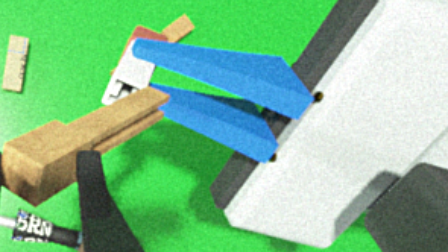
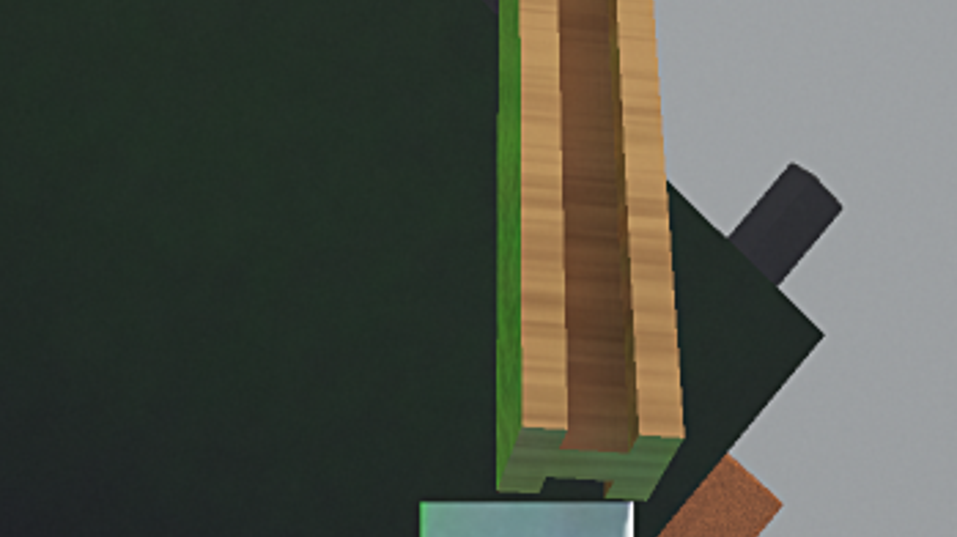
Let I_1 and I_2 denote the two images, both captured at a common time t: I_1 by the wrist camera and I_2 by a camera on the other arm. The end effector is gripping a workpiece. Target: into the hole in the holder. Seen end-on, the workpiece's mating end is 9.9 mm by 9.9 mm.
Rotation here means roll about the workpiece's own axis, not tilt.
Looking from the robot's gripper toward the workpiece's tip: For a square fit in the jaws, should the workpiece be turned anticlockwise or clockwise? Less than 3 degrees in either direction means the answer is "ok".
anticlockwise
